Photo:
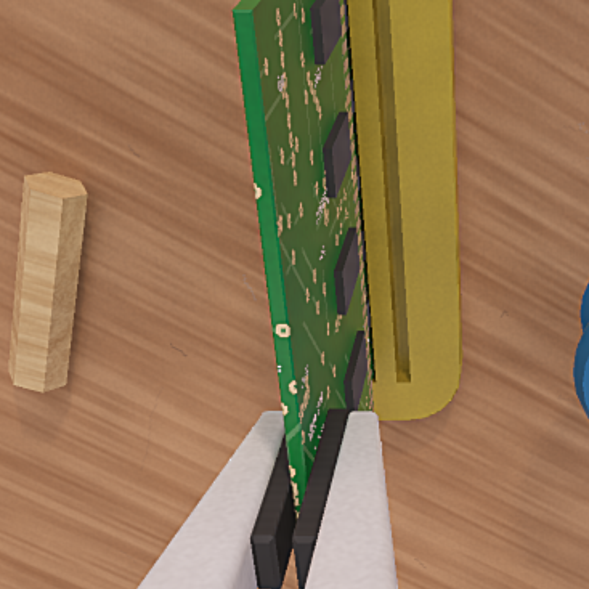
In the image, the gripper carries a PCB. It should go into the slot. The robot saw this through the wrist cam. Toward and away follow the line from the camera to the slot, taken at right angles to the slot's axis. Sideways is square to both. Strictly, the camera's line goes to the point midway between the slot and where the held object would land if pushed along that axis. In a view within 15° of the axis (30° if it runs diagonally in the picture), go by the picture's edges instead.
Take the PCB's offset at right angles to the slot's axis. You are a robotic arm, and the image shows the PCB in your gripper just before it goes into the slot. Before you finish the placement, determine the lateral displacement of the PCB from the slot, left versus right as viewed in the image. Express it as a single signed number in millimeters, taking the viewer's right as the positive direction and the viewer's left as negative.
+2 mm
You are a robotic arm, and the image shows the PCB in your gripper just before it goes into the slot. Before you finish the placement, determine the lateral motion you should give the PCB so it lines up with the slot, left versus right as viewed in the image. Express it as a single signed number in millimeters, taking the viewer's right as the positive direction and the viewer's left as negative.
-2 mm
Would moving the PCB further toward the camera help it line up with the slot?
No
